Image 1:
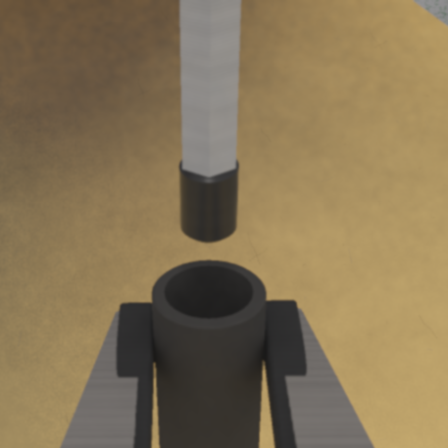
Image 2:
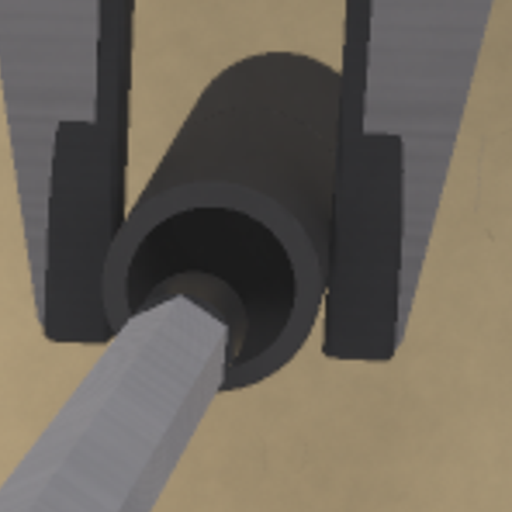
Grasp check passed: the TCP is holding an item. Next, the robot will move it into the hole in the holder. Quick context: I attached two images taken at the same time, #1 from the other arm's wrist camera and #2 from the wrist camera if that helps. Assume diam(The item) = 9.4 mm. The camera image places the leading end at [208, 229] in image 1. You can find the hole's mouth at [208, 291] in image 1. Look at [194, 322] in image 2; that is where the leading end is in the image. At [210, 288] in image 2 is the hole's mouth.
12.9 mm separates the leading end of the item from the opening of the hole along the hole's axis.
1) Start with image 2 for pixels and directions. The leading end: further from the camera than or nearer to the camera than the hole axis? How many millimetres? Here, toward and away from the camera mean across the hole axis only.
0.1 mm nearer
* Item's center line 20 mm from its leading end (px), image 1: [209, 123]
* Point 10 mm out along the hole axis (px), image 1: [208, 243]
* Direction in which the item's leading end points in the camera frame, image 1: [0.07, 0.75, 0.66]
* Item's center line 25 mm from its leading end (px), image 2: [159, 375]
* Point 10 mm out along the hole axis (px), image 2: [197, 315]
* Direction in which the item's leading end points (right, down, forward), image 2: [0.30, -0.27, 0.92]
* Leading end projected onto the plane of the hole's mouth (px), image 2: [210, 287]
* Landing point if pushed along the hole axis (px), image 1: [208, 291]
